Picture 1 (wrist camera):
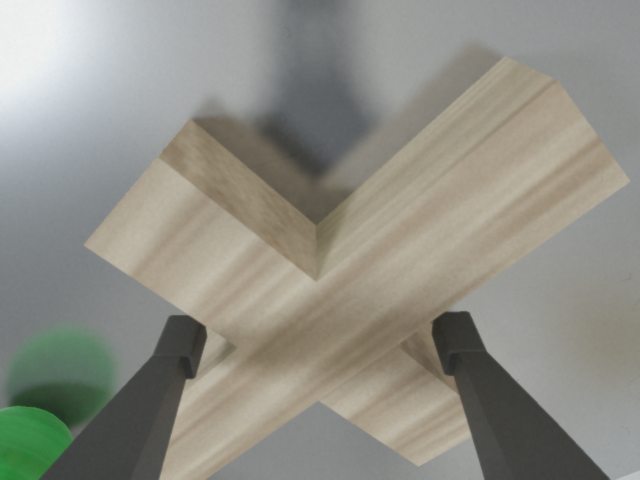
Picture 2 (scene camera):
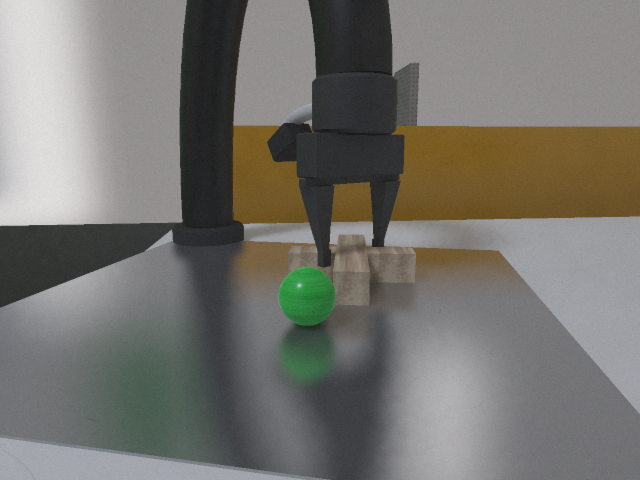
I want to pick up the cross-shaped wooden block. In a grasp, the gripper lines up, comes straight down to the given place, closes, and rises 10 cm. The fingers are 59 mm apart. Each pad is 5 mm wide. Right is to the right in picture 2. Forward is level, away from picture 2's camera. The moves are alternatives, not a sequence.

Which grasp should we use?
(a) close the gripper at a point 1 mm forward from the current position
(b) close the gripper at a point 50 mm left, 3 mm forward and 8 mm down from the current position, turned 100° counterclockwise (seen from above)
(a)

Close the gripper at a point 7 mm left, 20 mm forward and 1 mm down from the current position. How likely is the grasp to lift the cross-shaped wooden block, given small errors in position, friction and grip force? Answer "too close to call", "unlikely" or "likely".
unlikely

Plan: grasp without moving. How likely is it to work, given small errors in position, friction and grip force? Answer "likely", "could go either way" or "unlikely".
likely

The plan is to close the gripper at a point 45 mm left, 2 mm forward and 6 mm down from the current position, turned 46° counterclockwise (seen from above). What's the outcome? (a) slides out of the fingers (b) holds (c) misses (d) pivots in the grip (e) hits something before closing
b

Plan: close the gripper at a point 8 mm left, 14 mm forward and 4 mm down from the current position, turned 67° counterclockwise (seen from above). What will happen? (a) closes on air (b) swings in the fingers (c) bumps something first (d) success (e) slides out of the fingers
c

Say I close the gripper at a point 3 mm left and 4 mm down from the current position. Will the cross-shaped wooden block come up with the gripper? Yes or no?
Yes

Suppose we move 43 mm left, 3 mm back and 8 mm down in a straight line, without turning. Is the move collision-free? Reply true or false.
false

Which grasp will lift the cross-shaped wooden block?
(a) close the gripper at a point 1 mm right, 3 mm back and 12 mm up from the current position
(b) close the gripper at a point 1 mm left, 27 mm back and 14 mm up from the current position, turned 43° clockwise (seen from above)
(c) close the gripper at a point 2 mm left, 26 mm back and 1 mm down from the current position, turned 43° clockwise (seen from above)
(c)

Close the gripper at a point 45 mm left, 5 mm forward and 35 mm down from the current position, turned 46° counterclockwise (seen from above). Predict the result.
A finger hits the table on the way in.

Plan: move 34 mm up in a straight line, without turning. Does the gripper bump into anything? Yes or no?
No

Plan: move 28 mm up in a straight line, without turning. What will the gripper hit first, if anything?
Nothing

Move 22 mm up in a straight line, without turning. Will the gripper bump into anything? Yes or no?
No
